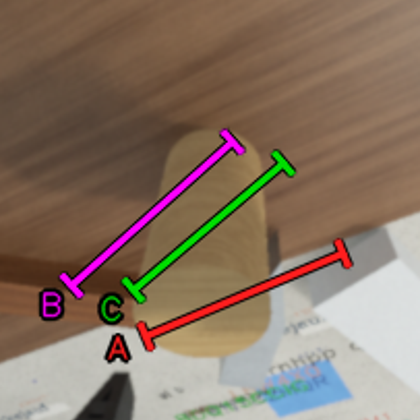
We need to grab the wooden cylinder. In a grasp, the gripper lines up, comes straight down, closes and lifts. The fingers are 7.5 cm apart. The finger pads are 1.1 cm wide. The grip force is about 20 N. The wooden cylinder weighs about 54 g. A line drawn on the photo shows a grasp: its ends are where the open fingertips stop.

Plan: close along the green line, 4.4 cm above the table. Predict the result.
It's held firmly, and lifts cleanly.
